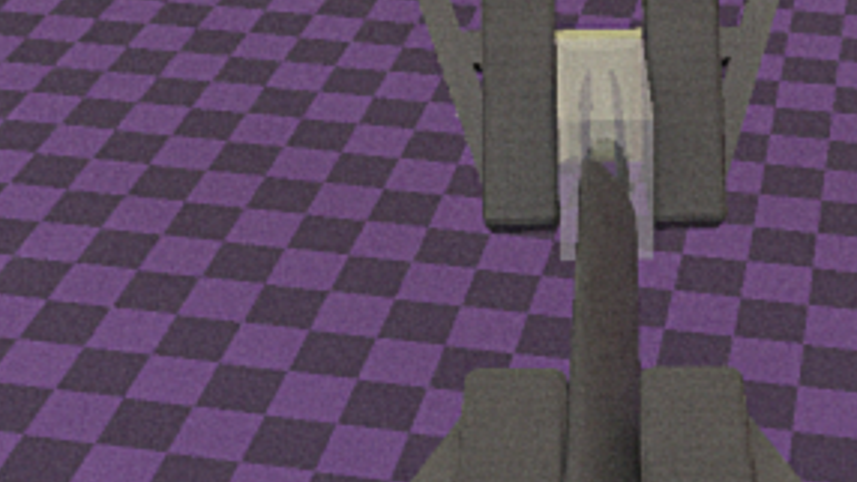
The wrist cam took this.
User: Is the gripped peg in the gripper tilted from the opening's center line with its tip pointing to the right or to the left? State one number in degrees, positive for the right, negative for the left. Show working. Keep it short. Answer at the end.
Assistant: Tip at [608, 196]
30 mm back along its center line: [606, 355]
If it were straight, that would be at [621, 370]
The difference has a component of 14.0 px to the left
At about 13.85 px/mm, that's 14.0 / 13.85 = 1.0 mm
Its rear end leans asin(1.0 / 30) = 2° that way, so its tip points to the right
=> 2
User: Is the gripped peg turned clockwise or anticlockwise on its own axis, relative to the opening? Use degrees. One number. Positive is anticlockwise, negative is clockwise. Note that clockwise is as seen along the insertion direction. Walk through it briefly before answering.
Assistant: Across its tip, its midline runs from [594, 205] to [623, 188]
Matched to the opening, that would run from [591, 196] to [626, 196]
So it's rolled about 31° anticlockwise
=> 31
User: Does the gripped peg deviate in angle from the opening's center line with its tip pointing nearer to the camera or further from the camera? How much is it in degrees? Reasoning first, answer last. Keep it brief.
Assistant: Tip at [608, 196]
30 mm back along its center line: [606, 355]
If it were straight, that would be at [621, 370]
The difference has a component of 15.6 px nearer to the camera
At about 12.28 px/mm, that's 15.6 / 12.28 = 1.3 mm
Its rear end leans asin(1.3 / 30) = 2° that way, so its tip points further from the camera
=> Further, 2°
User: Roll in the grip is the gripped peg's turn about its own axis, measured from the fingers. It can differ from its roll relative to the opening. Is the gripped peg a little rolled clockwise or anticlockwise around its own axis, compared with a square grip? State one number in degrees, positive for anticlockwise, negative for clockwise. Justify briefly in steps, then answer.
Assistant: Across its tip, its midline runs from [594, 205] to [623, 188]
Square in the fingers, that would run from [591, 196] to [626, 196]
So it's rolled about 31° anticlockwise
=> 31
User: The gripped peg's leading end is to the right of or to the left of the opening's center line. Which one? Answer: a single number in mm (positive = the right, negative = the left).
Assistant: 0.2
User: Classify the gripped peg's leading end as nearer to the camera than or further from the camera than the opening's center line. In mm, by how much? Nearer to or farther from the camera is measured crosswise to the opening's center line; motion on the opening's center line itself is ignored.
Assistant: Nearer, 0.1 mm
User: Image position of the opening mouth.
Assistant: [606, 190]
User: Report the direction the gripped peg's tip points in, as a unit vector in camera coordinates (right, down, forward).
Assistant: [0.02, -0.28, 0.96]
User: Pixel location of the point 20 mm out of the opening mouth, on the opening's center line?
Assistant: [614, 297]
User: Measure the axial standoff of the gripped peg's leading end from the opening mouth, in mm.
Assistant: 1.6 mm
